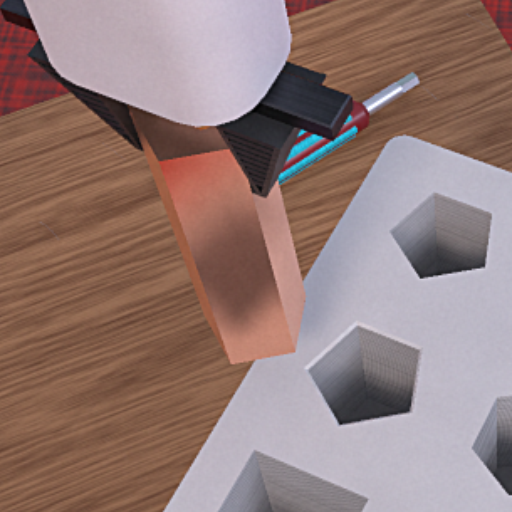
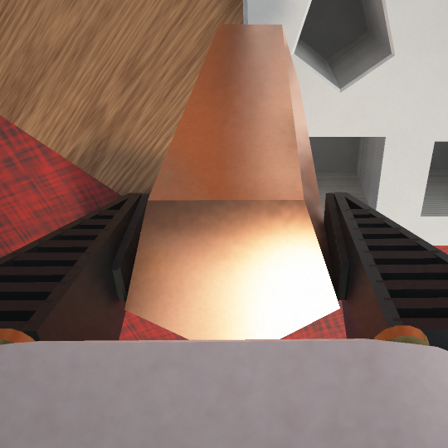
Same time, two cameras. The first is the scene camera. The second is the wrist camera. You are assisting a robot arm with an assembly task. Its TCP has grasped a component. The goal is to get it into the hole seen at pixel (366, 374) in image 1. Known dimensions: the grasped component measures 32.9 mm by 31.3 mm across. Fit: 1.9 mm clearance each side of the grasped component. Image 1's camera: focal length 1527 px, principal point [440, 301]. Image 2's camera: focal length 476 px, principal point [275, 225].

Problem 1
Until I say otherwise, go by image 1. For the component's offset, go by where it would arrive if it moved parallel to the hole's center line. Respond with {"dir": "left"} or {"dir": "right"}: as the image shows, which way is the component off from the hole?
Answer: {"dir": "left"}
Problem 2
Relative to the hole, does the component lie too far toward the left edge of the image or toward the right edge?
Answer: It lies too far toward the left edge.
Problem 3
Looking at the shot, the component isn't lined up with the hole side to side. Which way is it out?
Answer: Left
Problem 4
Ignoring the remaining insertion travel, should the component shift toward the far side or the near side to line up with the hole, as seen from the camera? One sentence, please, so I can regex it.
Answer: It should shift toward the near side.
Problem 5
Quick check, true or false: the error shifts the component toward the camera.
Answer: False
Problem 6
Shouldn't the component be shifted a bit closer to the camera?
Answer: Yes
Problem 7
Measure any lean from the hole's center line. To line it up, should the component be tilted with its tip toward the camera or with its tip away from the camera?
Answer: Tilt it 2° with its tip toward the camera.
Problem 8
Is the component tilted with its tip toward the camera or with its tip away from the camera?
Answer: It's tilted 2° with its tip away from the camera.
